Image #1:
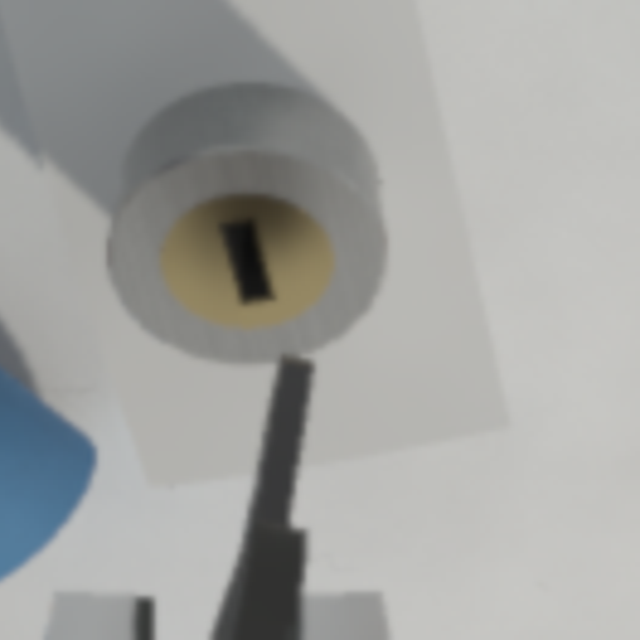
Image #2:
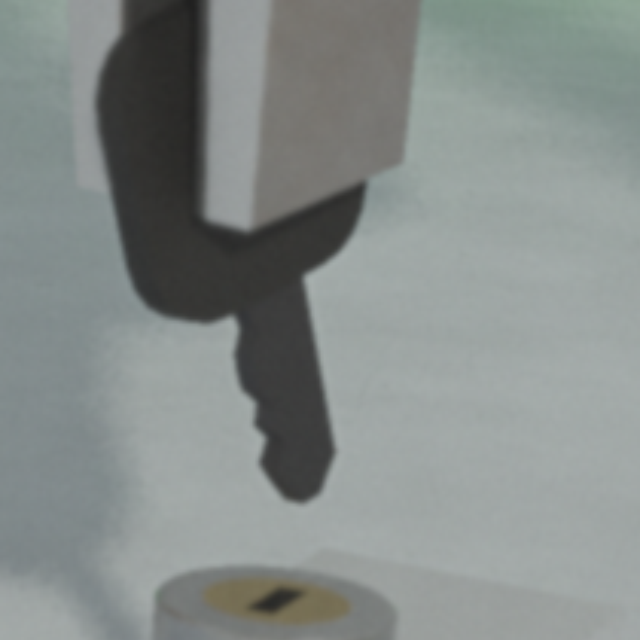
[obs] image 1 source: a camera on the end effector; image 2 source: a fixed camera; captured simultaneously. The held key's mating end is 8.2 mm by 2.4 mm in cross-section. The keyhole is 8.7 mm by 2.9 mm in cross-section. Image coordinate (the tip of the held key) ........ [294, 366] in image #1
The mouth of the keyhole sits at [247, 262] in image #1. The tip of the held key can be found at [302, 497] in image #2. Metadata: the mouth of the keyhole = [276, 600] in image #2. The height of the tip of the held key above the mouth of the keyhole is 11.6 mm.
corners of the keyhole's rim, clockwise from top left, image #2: [244, 609], [279, 586], [308, 592], [273, 615]
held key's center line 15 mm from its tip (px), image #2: [274, 348]

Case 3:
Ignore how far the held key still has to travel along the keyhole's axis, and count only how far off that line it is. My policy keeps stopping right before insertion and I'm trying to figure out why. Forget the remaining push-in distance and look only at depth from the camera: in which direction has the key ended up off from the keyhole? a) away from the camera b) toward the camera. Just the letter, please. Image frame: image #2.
b

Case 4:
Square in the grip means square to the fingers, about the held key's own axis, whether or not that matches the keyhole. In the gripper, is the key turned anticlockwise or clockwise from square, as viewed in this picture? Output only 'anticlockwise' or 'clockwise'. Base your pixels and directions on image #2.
clockwise

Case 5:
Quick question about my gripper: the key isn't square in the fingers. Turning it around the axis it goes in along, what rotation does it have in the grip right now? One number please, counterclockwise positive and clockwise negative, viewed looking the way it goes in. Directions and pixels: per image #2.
-8°

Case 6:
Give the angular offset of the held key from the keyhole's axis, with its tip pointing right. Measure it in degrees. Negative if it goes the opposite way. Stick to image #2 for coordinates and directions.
15
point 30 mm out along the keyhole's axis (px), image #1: [239, 482]
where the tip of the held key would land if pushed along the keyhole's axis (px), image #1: [292, 290]
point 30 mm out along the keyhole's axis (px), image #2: [305, 289]
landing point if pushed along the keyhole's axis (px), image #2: [291, 616]
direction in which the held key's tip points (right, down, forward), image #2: [0.19, 0.87, 0.45]
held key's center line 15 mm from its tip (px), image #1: [267, 517]

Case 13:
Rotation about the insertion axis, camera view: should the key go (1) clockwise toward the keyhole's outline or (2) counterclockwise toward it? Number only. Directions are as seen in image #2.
2

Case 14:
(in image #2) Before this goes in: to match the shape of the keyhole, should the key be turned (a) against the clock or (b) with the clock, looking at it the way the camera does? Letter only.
a

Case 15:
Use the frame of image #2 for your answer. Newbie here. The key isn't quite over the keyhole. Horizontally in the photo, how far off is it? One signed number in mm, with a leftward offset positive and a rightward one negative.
-1.5 mm

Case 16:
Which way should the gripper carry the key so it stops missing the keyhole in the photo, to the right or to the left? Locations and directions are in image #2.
It should carry it to the left.

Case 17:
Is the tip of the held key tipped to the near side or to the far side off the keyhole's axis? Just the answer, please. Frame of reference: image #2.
far side

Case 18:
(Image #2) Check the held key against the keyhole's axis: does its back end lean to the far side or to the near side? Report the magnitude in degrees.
near side, 10°

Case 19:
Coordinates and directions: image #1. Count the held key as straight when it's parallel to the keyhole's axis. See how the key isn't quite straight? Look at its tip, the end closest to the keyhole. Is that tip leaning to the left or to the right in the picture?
Right

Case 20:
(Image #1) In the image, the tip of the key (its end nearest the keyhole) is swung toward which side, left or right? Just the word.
right
